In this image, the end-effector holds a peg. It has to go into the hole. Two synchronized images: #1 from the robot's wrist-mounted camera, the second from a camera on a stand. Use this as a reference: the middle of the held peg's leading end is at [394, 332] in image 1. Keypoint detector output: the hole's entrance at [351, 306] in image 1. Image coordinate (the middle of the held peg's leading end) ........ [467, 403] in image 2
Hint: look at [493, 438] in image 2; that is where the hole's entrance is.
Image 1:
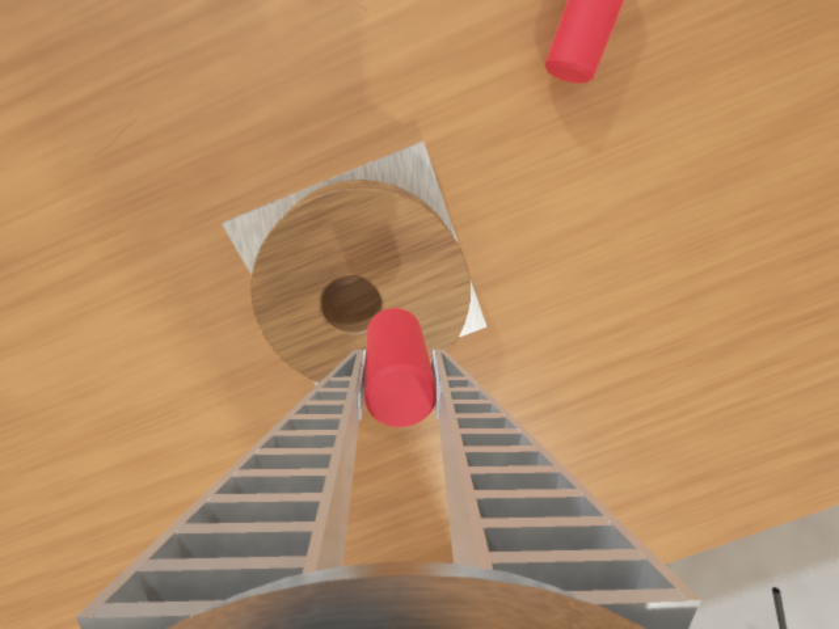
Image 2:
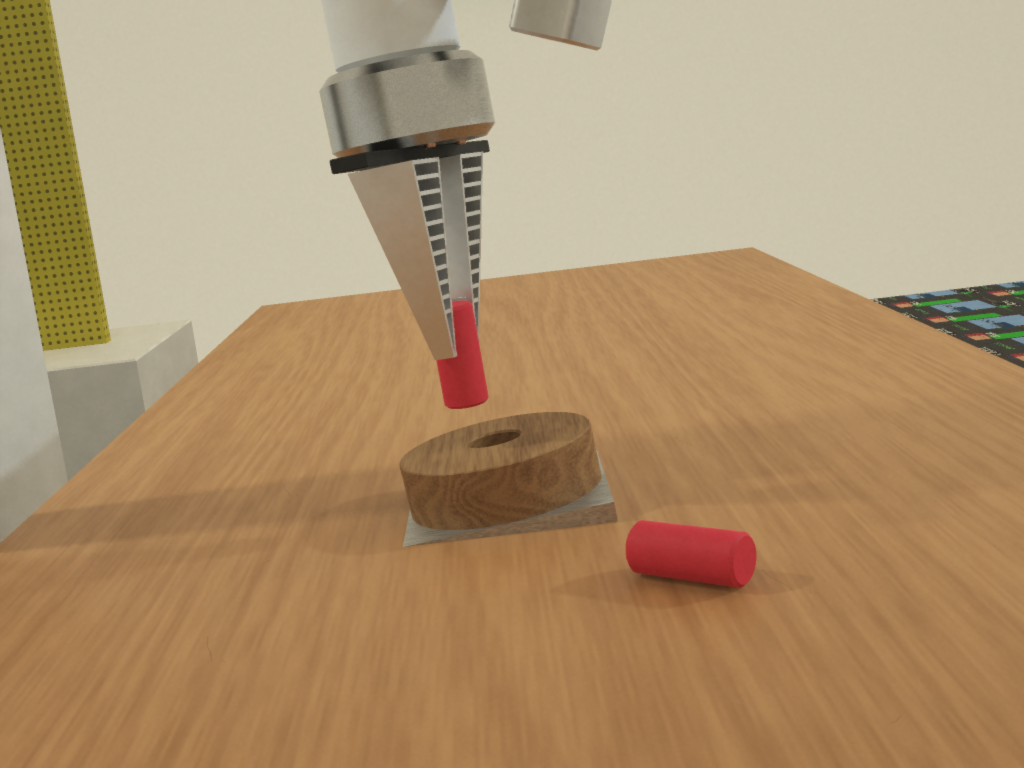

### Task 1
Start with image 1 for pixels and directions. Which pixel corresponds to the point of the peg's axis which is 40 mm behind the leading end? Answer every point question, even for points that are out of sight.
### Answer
[400, 387]

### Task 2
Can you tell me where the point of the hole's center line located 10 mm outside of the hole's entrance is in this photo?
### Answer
[350, 316]

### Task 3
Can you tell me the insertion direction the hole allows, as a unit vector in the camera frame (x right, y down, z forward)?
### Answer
[-0.10, -0.41, 0.91]

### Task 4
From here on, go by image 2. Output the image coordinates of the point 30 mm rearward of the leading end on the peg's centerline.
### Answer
[455, 340]

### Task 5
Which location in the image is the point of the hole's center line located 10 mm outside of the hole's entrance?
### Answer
[489, 418]

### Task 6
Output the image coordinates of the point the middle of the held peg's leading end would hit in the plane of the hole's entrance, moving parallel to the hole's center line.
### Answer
[477, 449]

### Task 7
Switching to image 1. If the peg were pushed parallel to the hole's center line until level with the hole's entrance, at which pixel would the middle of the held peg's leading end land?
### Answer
[391, 308]

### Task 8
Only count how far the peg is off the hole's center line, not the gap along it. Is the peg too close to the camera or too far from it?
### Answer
Too far

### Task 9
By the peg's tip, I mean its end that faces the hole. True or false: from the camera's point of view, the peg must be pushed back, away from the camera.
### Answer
False

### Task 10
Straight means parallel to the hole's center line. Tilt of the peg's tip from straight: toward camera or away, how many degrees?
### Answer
Away, 2.8°

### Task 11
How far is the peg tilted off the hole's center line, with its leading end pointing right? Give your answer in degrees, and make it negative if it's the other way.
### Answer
0.2

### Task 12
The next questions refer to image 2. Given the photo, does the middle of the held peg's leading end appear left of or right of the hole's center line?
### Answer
Left

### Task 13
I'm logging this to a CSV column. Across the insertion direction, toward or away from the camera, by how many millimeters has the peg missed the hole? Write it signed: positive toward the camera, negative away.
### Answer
14.8

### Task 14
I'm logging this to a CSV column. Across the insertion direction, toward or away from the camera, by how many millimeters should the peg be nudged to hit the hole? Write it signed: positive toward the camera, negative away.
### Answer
-14.8
